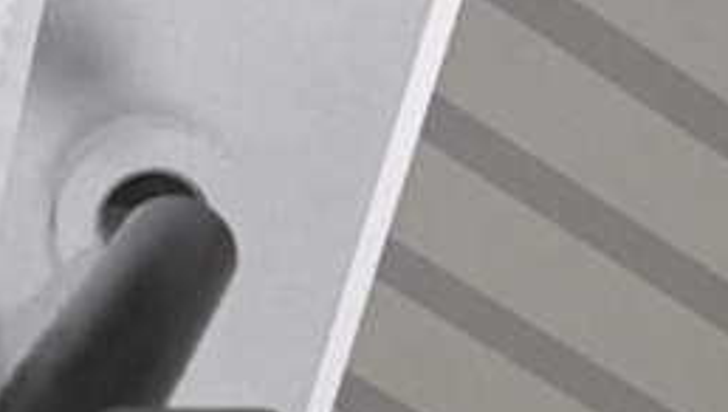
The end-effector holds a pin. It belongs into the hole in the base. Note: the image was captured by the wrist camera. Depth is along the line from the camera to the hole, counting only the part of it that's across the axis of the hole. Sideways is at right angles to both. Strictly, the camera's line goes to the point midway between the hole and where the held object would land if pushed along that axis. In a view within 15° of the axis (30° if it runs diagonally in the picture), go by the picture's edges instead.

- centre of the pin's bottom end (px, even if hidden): (179, 251)
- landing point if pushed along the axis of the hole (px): (139, 164)
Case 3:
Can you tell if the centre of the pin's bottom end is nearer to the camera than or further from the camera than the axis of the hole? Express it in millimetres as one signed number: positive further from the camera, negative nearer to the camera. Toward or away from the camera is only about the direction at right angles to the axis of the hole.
-7.1
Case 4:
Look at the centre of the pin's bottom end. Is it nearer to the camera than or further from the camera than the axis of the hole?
nearer
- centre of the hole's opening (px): (152, 224)
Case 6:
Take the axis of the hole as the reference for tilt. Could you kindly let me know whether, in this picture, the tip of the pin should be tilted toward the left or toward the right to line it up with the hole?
The tip should be tilted toward the left.
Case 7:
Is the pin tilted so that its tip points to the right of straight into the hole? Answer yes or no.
yes
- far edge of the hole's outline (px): (171, 269)
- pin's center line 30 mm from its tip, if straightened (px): (233, 370)
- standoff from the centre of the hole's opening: 31.1 mm
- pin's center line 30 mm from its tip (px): (102, 371)
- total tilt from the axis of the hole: 19°
